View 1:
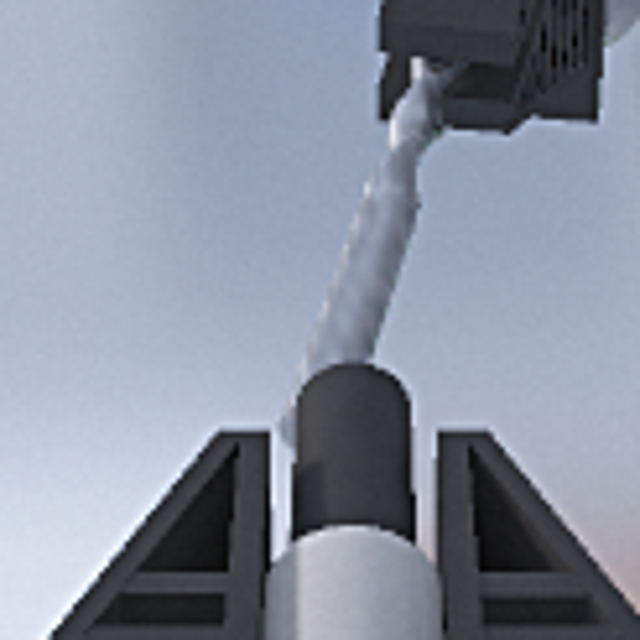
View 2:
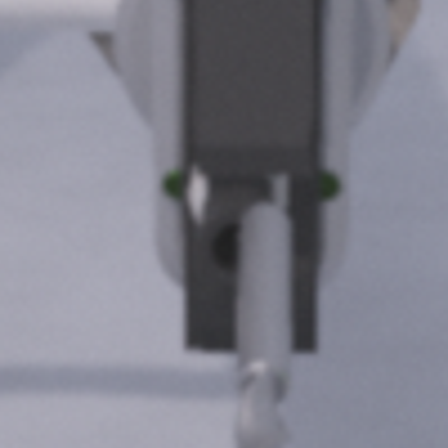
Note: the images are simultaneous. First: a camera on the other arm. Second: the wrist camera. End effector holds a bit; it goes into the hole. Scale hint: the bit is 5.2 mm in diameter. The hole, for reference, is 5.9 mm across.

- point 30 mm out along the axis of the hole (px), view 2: (235, 350)
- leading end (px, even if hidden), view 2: (264, 222)
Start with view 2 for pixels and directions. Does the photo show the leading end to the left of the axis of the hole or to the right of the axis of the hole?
right
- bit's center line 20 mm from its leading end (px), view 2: (263, 320)
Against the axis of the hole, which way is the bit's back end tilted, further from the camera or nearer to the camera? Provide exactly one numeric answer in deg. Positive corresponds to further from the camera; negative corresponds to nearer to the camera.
12
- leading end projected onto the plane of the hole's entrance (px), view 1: (310, 441)
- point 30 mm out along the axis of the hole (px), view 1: (353, 195)
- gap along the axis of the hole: 1 mm
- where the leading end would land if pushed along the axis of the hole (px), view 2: (264, 221)
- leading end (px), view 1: (310, 437)
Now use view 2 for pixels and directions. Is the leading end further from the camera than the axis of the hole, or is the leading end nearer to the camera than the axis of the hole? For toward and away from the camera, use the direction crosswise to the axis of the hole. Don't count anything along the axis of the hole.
nearer
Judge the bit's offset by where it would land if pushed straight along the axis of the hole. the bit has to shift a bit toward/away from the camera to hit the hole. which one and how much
away, 3 mm
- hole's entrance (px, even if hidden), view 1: (353, 409)
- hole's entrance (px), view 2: (237, 248)
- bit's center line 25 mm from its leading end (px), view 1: (374, 252)
